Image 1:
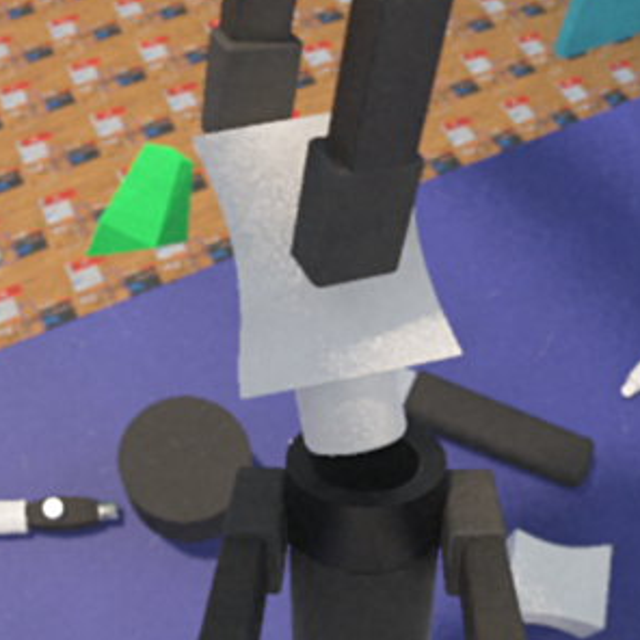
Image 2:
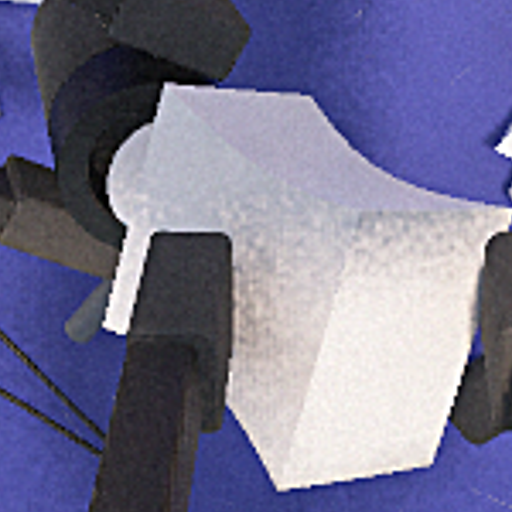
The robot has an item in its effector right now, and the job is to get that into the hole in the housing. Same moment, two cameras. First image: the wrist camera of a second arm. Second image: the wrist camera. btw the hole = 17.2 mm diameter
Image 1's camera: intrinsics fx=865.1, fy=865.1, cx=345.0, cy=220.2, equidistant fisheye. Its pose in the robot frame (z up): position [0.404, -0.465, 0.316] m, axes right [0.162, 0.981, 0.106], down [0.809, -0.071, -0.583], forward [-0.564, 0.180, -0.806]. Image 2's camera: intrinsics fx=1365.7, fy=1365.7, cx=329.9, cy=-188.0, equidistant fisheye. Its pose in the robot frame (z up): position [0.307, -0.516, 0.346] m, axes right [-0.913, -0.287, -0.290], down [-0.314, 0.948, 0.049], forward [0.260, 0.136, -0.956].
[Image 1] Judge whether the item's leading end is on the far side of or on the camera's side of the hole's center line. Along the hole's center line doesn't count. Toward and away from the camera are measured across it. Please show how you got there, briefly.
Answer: Image 1: tip at (356, 438), hole at (366, 457)
Image 2: tip at (158, 173), hole at (153, 170)
Let g be the gap along the axis, d the offset away from image 1's camera, and s the offset to the right in image 1
s ≈ -1.6 mm
In image 1 it looks 3.0 mm out along the axis: 0.81 g + 0.58 d = 3.0
In image 2 it looks 0.5 mm across the axis (right is positive): 0.72 d - 0.69 s = 0.5
Solving: g = 4.3 mm, d = -0.8 mm
Answer: Camera's side
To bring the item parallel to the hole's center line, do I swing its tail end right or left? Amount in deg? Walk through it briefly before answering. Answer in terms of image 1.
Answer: Tip at (356, 438)
30 mm back along its center line: (321, 248)
If it were straight, that would be at (359, 260)
The difference has a component of 40.3 px left
At about 6.87 px/mm, that's 40.3 / 6.87 = 5.9 mm
Its tail end leans asin(5.9 / 30) = 11° that way, so its tip points right
Answer: Right, 11°
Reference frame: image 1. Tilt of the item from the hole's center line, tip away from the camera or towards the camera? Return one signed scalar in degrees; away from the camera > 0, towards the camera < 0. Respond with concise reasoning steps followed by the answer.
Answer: If it were straight, the item would be seen about 56° from end-on
It's seen about 74° from end-on
Its tail end leans 74 - 56 = 18° away from the camera, so its tip points towards the camera
Answer: -18
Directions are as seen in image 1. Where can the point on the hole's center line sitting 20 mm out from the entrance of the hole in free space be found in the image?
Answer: (369, 347)
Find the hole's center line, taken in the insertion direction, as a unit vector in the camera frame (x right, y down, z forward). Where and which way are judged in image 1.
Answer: [-0.01, 0.94, 0.34]
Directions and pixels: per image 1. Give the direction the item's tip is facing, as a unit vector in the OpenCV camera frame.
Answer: [0.18, 0.98, 0.03]
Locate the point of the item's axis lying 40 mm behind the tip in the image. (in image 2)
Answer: (346, 312)
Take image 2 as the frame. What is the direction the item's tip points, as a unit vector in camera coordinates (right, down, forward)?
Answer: [-0.60, -0.18, 0.78]
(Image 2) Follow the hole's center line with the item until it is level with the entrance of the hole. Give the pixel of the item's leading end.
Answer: (153, 158)
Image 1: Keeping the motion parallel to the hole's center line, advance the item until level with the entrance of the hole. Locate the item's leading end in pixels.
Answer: (355, 460)
